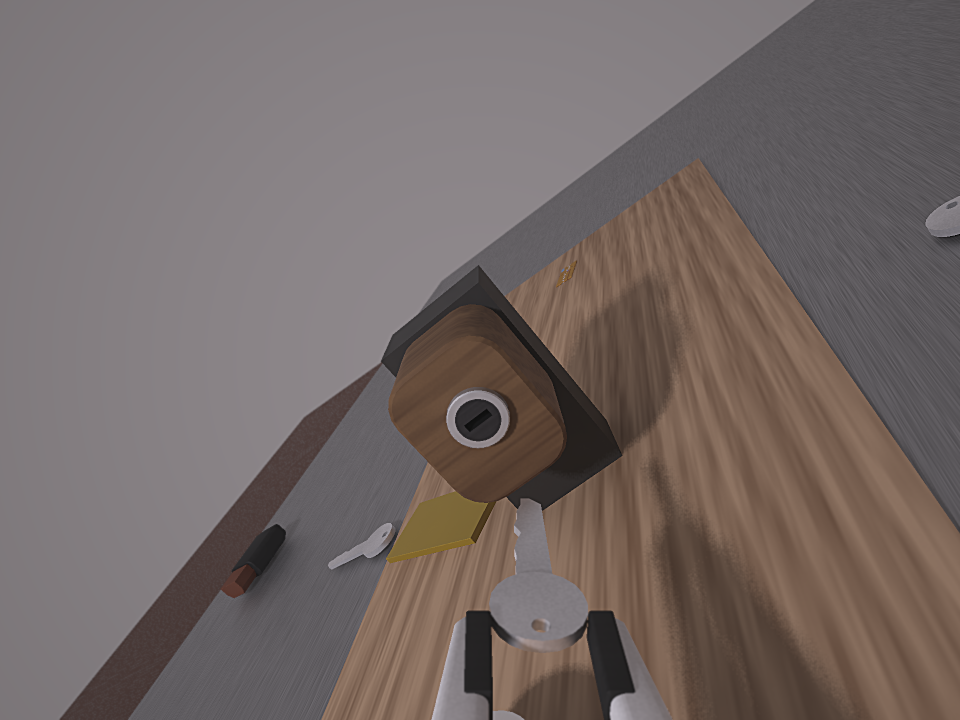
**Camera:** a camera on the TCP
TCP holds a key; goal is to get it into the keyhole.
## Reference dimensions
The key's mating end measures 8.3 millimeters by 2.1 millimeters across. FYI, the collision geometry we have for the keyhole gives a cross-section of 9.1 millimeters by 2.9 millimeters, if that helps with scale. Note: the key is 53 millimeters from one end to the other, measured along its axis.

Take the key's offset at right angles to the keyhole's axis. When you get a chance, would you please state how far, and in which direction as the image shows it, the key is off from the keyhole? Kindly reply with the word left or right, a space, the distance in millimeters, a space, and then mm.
right 12.1 mm

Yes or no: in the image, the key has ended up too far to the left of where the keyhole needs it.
No

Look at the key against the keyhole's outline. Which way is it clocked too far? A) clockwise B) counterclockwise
A

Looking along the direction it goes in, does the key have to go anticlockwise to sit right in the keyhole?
Yes

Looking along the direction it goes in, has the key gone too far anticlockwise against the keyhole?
No

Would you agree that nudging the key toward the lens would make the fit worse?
No

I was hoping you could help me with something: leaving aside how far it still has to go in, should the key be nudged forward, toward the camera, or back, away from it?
forward

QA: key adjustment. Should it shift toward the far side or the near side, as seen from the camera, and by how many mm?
Near side, 14.8 mm
